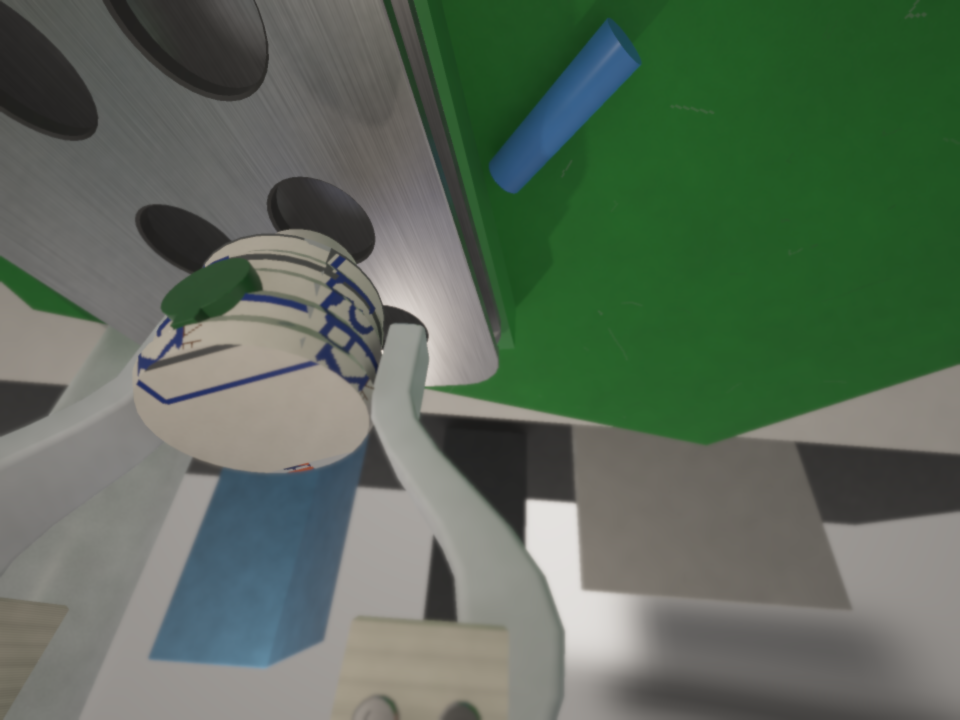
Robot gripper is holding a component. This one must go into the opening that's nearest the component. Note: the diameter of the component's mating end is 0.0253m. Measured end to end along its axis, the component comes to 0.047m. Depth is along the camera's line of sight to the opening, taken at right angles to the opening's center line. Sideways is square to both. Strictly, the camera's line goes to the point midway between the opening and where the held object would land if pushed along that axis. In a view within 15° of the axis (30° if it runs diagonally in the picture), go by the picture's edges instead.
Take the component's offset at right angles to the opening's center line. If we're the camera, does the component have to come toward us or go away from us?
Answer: away from us

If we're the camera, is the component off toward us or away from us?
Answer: toward us

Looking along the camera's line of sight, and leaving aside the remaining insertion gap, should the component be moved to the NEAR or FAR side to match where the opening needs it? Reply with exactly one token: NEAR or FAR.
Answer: FAR

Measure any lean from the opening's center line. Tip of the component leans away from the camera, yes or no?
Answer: Yes

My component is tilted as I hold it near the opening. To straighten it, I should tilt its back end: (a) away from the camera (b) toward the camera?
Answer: a

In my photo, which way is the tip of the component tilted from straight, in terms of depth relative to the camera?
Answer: Away from the camera

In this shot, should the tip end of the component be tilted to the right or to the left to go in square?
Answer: It should be tilted to the right.

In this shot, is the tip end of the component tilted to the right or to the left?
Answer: It's tilted to the left.

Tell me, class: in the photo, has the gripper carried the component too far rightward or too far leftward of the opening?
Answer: It has carried it too far rightward.
